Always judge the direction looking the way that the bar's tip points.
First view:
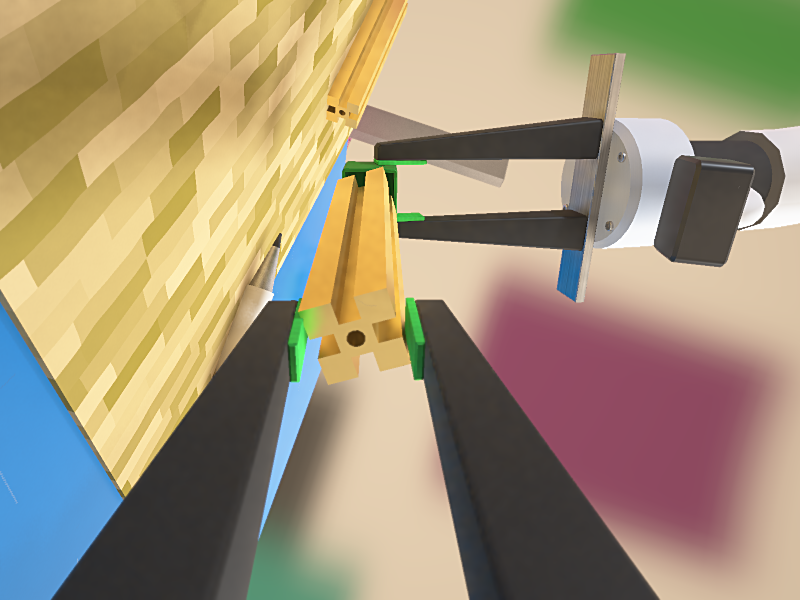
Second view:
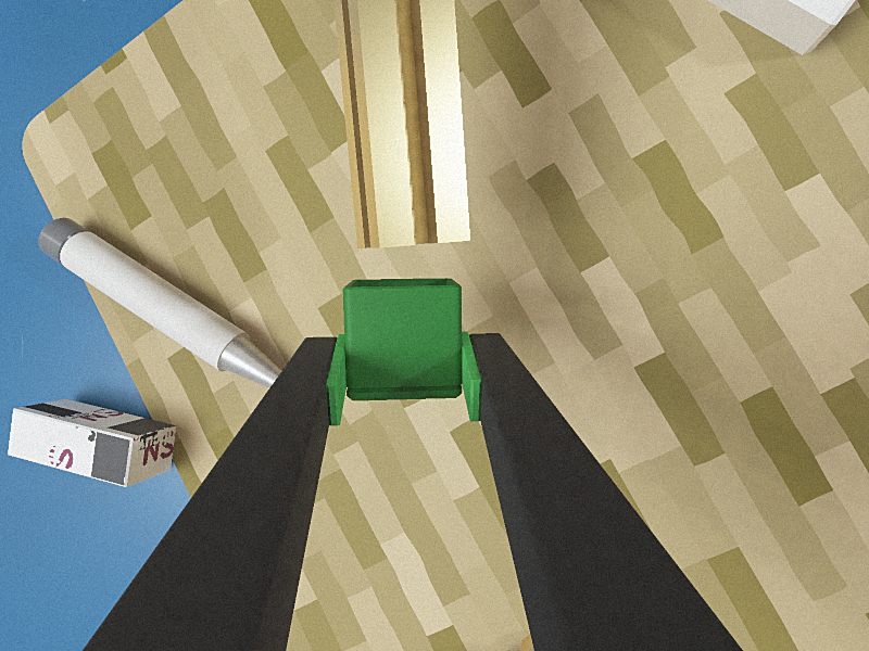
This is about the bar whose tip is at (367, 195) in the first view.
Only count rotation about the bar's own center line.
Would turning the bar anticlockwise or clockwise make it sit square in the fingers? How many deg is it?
Clockwise, 17°

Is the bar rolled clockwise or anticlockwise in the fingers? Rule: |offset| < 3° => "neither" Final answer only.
Anticlockwise
